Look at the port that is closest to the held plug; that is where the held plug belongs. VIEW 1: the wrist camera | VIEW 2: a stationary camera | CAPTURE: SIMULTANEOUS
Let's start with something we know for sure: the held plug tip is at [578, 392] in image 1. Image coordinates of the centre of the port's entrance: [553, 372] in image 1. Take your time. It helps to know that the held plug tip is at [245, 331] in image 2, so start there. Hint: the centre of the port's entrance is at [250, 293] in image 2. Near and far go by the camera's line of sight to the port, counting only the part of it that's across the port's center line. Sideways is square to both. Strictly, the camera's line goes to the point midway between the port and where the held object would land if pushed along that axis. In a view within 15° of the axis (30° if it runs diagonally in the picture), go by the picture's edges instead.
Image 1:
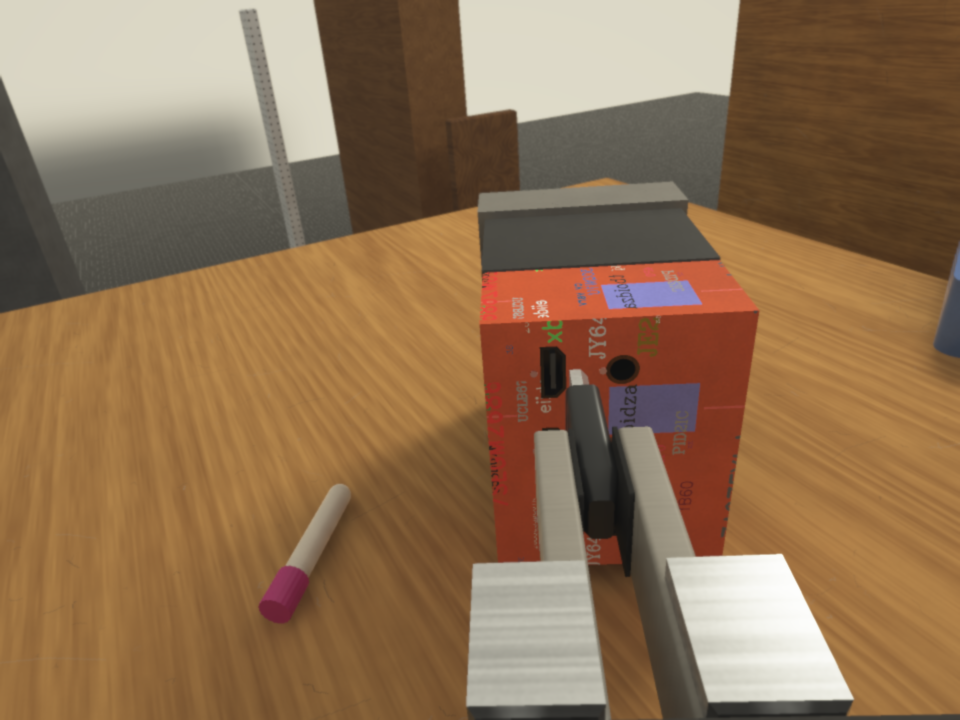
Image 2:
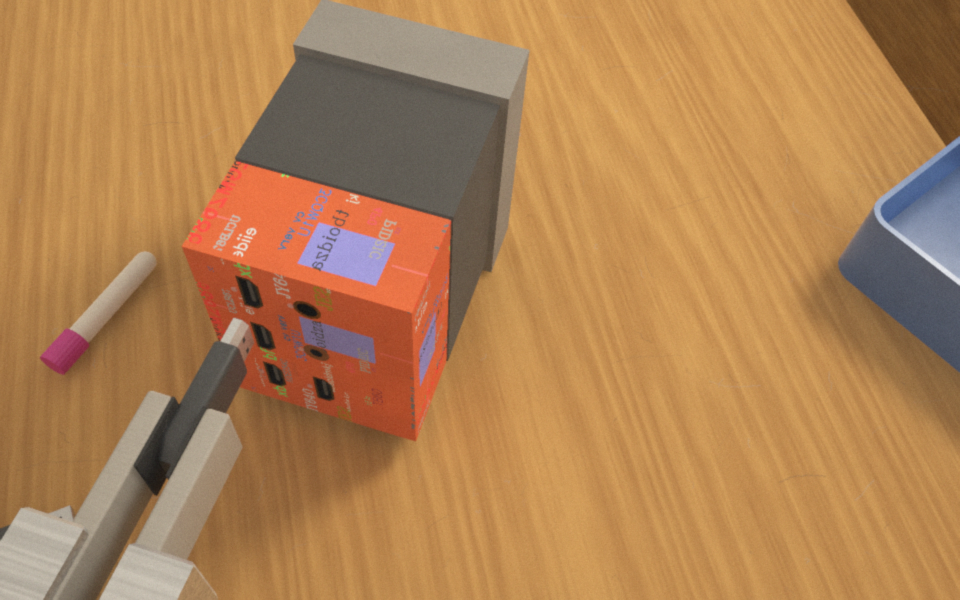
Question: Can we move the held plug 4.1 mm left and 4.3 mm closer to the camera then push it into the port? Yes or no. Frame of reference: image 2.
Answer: No. That move goes the wrong way. Move the held plug 4.1 mm left and 4.3 mm farther from the camera. Then slide it straight in.
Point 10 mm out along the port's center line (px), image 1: [555, 392]
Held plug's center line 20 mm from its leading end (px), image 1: [586, 439]
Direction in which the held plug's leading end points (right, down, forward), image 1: [0.03, -0.50, 0.87]
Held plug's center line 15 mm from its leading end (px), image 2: [222, 373]
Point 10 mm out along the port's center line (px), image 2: [236, 319]
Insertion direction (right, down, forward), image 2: [0.29, -0.79, 0.54]
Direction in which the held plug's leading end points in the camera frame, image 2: [0.30, -0.79, 0.53]
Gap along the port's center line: 14.3 mm
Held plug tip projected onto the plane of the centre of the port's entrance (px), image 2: [265, 294]
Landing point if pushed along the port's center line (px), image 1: [573, 364]
